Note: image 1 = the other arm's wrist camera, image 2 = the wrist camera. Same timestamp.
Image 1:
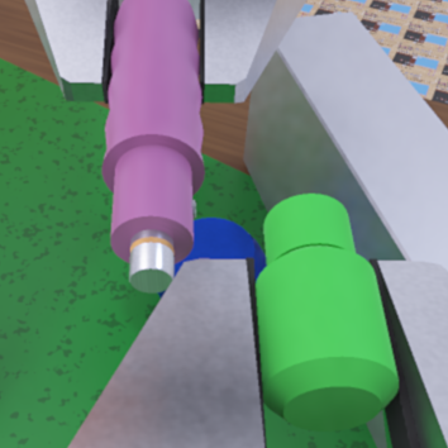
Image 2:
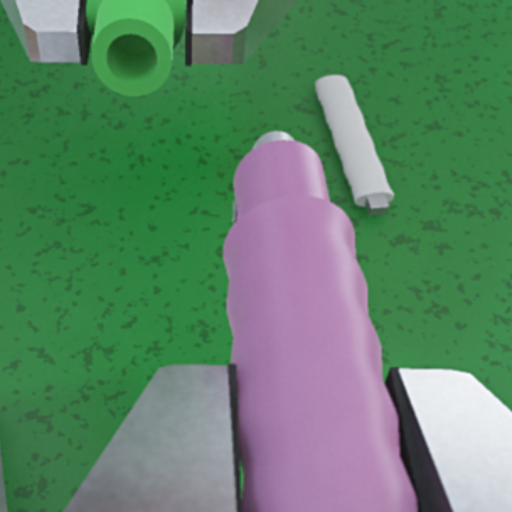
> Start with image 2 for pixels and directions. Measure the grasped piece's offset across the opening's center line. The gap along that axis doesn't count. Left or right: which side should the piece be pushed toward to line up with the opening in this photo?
left
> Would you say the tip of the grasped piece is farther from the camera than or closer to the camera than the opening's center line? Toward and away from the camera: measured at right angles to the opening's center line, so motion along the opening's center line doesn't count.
farther
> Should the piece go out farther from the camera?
No
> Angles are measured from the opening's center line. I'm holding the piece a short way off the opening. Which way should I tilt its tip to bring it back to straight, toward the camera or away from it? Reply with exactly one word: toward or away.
toward
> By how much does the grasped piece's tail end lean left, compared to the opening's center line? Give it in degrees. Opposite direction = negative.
-2
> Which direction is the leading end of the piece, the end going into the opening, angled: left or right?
left
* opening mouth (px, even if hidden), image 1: (305, 224)
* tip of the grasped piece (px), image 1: (151, 281)
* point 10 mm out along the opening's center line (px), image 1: (297, 167)
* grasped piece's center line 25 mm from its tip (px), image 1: (154, 149)
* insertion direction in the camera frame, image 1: [-0.01, 0.79, -0.61]
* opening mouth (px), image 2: (131, 59)
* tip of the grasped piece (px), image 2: (273, 150)
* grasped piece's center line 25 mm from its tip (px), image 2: (292, 280)
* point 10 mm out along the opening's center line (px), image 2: (126, 110)
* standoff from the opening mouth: 1.0 mm
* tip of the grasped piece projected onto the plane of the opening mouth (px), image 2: (273, 145)
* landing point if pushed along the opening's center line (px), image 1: (151, 286)
